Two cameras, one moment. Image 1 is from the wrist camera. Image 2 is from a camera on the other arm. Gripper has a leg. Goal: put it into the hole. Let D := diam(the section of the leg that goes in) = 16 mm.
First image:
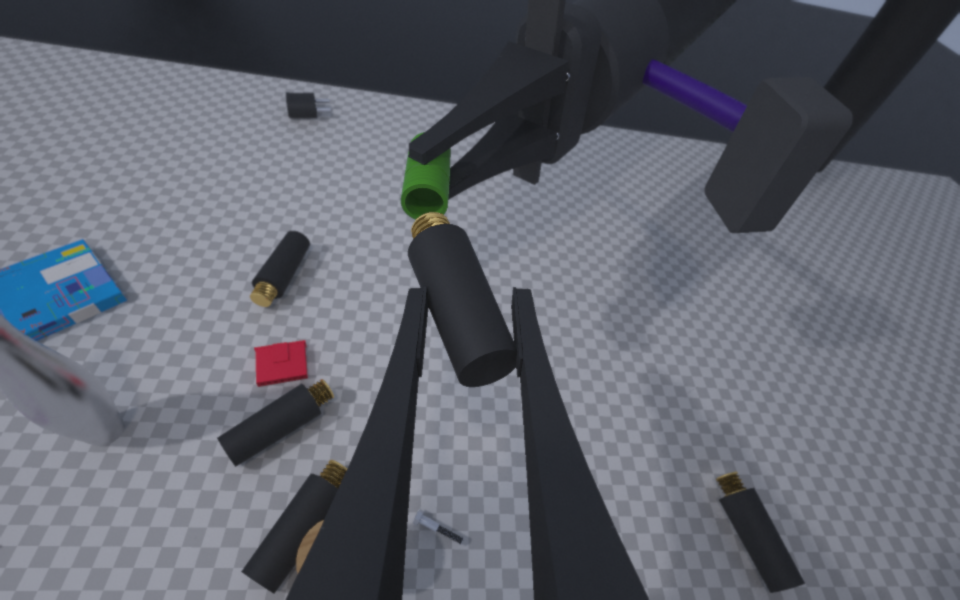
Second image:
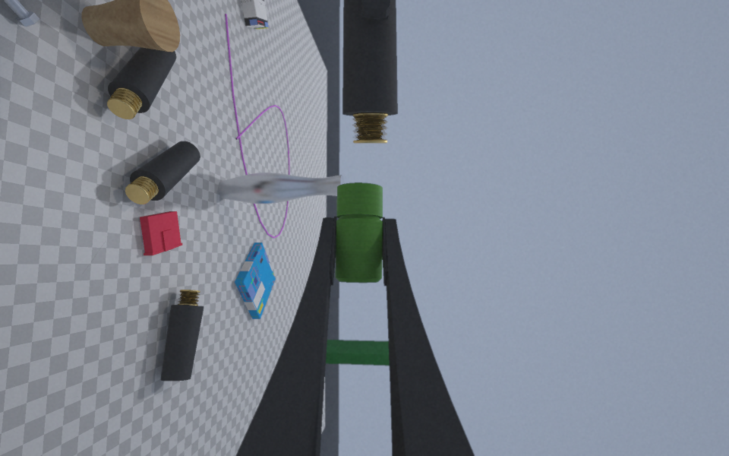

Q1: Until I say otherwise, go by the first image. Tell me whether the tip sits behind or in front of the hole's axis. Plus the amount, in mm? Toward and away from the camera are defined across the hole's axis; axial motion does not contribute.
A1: 5 mm in front
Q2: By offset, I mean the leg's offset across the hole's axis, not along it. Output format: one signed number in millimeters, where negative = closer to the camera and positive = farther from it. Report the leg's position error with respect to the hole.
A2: -5
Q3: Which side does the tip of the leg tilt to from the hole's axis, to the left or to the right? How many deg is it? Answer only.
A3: 19.4° left
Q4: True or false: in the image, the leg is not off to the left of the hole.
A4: True
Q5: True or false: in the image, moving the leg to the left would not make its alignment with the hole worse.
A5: True
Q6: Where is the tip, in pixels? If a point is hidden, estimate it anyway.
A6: (429, 226)
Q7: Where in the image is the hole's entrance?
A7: (424, 203)
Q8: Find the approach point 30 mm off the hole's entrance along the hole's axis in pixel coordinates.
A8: (419, 253)
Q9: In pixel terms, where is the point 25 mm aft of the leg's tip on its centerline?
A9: (448, 271)
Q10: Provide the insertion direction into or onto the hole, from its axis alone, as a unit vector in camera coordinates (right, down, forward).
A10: [-0.01, -0.78, 0.63]
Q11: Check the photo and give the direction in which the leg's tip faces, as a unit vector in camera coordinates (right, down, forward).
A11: [-0.34, -0.75, 0.57]
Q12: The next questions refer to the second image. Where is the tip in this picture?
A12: (370, 143)
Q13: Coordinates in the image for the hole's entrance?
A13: (360, 187)
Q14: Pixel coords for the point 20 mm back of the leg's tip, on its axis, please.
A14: (370, 95)
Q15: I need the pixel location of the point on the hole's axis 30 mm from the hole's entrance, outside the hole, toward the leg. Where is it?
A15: (360, 124)
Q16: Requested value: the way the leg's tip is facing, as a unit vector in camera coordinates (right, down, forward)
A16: [0.01, 0.97, 0.23]
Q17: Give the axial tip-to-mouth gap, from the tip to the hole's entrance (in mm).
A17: 20
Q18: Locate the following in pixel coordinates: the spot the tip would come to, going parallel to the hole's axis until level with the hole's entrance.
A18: (369, 186)
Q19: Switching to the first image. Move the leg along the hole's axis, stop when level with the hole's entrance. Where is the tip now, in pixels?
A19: (432, 195)
